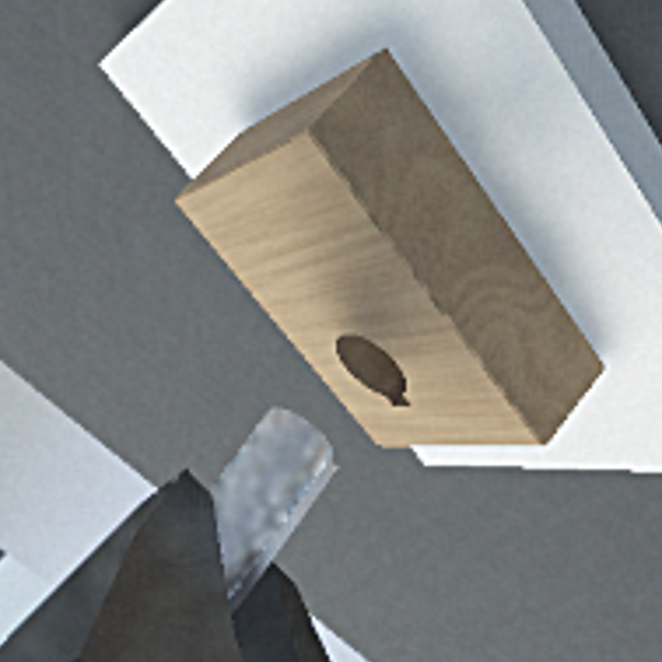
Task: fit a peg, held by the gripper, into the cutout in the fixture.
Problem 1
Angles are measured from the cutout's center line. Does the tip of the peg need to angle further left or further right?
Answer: Further right

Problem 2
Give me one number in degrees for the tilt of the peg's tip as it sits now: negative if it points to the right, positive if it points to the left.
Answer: +4°

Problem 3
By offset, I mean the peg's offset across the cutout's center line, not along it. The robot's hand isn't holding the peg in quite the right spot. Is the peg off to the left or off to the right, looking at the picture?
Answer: It's off to the left.

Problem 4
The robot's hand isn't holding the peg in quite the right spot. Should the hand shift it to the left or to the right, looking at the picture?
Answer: It should shift it to the right.

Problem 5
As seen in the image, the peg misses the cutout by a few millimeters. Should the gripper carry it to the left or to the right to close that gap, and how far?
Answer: To the right, 1.4 mm
